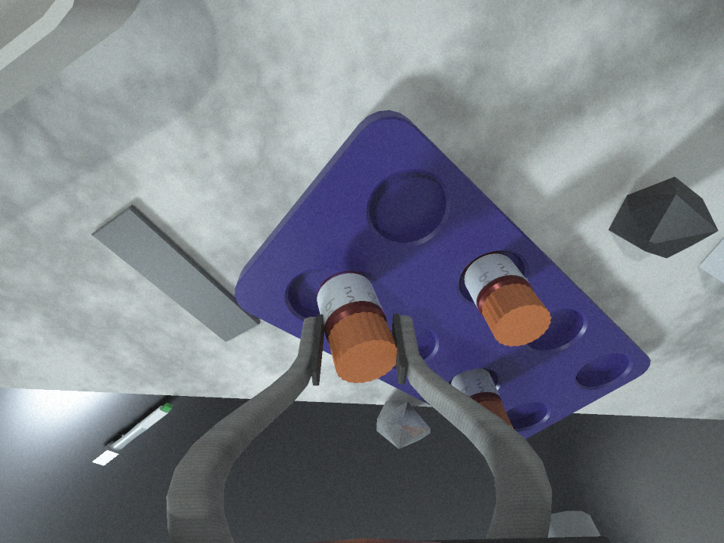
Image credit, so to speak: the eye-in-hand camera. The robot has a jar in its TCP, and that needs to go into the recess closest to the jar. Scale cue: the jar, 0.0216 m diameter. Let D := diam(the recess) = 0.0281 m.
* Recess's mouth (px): x=322, y=298
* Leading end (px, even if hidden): x=343, y=290
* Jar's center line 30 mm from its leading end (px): x=363, y=349
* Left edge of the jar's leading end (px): x=321, y=293
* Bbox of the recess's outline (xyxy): [287, 270, 355, 322]
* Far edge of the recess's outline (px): x=322, y=322
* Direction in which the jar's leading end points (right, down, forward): [-0.26, -0.60, 0.76]
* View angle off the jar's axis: 42°
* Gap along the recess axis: 7.2 mm
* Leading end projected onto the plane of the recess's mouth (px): x=342, y=279
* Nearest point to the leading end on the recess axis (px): x=321, y=309

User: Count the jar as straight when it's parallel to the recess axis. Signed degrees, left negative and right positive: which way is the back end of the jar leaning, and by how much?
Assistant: +10°

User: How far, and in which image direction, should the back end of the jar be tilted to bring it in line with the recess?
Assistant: 10° to the left

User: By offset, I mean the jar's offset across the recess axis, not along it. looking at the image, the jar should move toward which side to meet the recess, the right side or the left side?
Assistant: the left side

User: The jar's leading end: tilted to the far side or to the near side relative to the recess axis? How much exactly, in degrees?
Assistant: Near side, 3°

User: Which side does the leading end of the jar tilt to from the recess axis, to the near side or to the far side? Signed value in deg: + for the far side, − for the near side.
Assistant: -3

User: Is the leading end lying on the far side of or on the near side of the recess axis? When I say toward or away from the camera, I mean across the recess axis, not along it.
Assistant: Near side
